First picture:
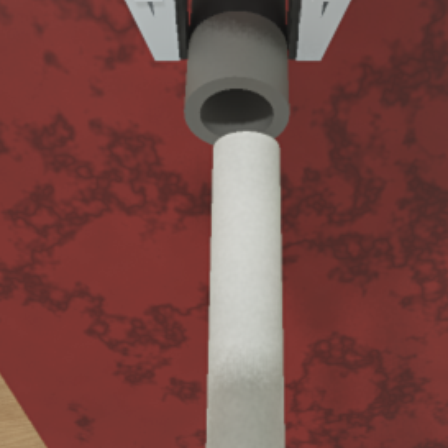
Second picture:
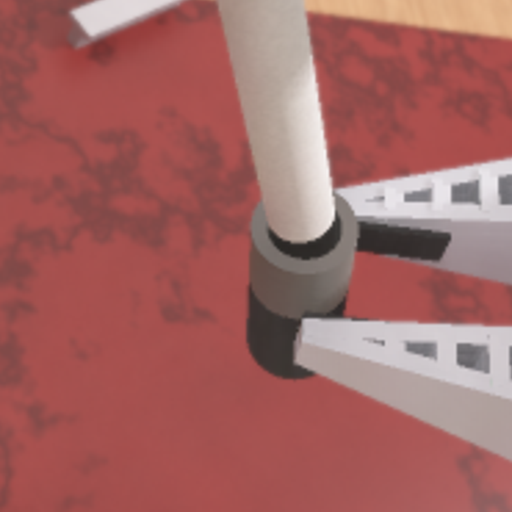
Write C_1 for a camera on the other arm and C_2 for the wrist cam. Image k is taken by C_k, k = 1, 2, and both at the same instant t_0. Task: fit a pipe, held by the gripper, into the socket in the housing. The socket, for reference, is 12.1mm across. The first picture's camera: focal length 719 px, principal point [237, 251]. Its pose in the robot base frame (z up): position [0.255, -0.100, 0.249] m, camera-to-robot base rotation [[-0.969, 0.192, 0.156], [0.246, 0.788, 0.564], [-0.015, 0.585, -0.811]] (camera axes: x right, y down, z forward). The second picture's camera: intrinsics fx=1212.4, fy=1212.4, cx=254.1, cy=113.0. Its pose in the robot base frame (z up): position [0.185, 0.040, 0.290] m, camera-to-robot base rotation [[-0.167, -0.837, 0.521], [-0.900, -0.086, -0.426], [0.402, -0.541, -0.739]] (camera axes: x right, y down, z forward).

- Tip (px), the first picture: [246, 149]
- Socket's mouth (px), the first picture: [236, 115]
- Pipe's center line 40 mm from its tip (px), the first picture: [245, 401]
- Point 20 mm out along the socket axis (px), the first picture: [235, 216]
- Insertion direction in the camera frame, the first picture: [0.01, -0.85, 0.53]
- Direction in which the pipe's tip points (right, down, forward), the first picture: [0.01, -0.92, 0.39]
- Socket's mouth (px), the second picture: [304, 226]
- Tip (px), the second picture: [300, 213]
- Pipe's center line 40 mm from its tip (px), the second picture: [268, 43]
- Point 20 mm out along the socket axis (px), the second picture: [312, 153]
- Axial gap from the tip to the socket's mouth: 6.4 mm
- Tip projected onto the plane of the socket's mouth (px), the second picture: [298, 235]
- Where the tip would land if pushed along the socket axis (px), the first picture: [246, 119]

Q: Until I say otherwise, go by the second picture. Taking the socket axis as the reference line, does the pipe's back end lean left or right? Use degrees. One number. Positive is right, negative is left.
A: -9

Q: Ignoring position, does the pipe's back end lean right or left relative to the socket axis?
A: Left

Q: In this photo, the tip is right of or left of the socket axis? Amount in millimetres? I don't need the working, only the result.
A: Left, 0.8 mm

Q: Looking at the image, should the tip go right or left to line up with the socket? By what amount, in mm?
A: Right, 0.8 mm

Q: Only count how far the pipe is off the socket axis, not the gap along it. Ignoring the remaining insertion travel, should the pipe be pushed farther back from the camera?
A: Yes.

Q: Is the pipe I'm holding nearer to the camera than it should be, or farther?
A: It's nearer than it should be.
